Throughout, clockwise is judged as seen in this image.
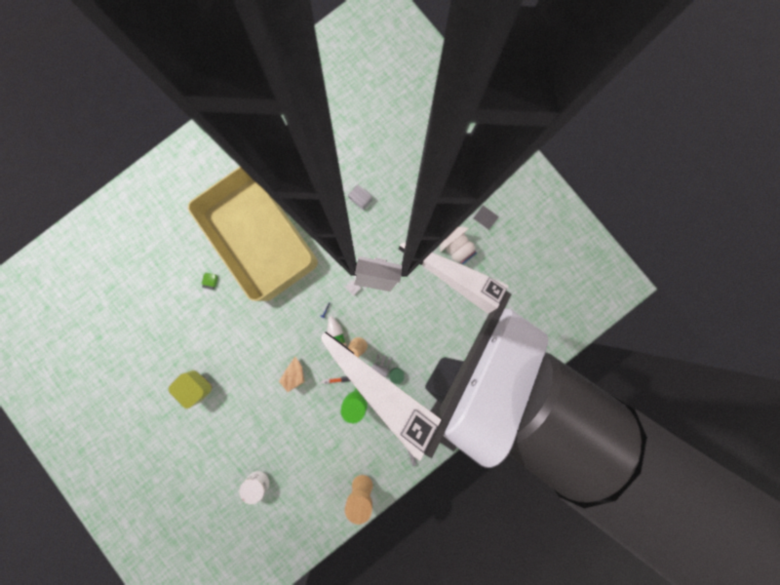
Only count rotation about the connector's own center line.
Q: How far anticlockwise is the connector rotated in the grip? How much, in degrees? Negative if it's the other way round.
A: -7
